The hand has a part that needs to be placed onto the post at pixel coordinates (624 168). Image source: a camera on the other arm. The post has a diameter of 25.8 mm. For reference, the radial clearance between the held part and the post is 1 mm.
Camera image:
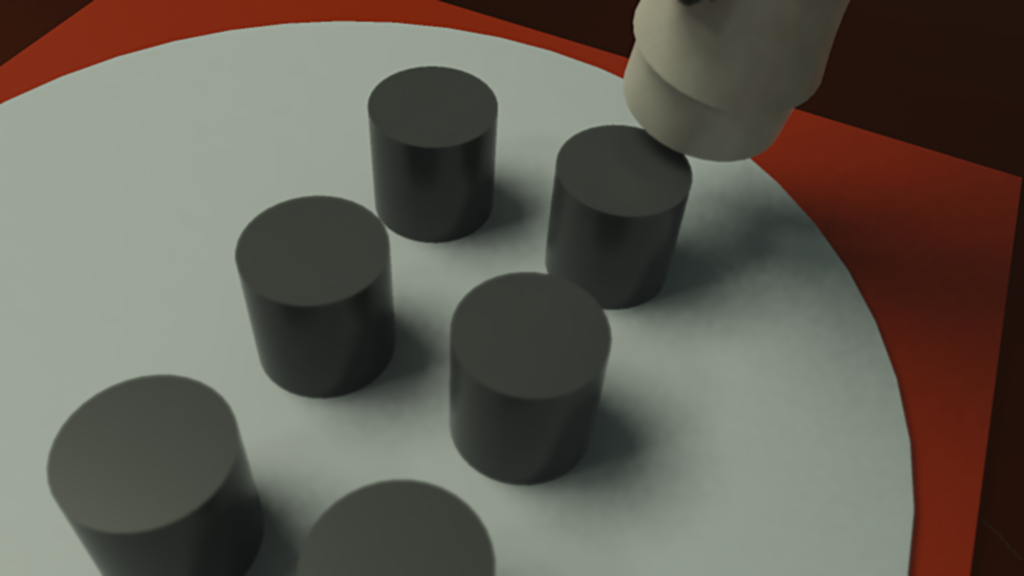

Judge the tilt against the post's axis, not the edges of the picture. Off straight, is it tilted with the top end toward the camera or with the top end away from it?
Top toward

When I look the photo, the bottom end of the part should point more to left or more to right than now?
right

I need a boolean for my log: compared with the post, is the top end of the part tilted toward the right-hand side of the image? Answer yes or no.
yes

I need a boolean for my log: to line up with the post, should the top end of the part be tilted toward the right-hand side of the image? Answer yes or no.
no

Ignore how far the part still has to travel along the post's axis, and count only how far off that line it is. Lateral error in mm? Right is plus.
11.7 mm

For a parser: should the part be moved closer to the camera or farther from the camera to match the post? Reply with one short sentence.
It should be moved closer to the camera.

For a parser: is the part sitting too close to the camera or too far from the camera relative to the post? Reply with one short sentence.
It is too far from the camera.
